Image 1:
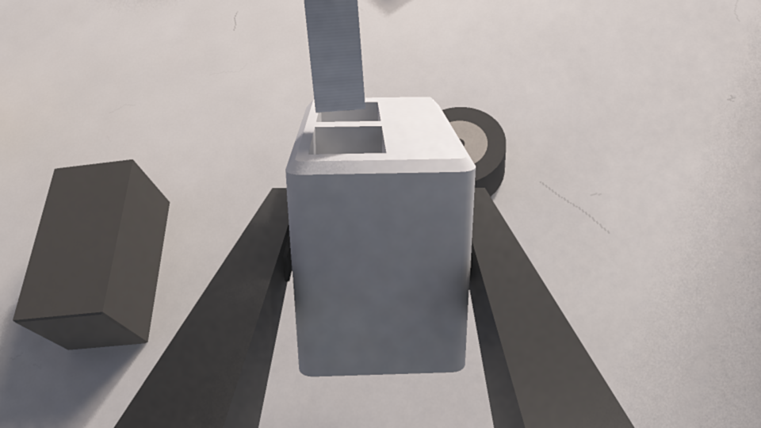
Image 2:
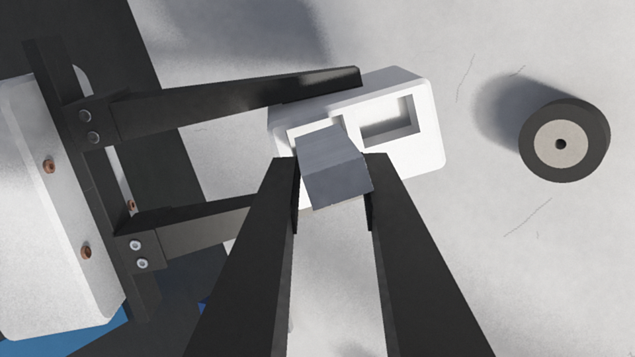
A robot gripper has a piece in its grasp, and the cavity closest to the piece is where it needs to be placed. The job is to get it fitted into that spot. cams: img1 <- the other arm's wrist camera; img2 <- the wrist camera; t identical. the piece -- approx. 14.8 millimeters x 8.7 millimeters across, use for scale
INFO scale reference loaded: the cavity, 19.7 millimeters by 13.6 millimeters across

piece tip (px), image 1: [339, 102]
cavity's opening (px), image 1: [347, 139]
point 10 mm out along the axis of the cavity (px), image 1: [346, 85]
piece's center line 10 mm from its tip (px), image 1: [335, 47]
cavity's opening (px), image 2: [319, 141]
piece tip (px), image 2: [320, 143]
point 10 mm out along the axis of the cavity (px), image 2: [322, 149]
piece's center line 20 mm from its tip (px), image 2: [326, 156]
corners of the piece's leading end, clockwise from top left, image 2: [293, 137], [338, 122], [346, 148], [302, 163]
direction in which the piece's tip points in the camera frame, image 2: [-0.08, -0.26, 0.96]
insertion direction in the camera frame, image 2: [-0.09, -0.31, 0.95]
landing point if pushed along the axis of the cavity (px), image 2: [318, 138]
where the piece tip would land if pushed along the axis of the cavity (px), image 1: [341, 139]

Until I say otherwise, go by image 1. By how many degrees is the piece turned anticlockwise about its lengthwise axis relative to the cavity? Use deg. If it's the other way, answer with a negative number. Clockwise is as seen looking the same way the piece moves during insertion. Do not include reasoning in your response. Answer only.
2

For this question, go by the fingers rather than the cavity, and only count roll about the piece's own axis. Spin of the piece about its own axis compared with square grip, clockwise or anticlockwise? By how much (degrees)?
15 degrees anticlockwise

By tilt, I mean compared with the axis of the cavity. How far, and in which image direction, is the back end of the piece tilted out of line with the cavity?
3° to the left

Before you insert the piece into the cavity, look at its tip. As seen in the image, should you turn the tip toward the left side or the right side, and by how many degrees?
The left side, 3 degrees

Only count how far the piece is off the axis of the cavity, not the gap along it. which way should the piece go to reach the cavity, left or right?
right

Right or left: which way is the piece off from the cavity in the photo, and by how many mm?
Left, 1.3 mm

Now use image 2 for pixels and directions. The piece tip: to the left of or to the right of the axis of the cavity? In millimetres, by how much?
0.3 mm left

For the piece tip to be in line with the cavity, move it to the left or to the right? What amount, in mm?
0.3 mm right
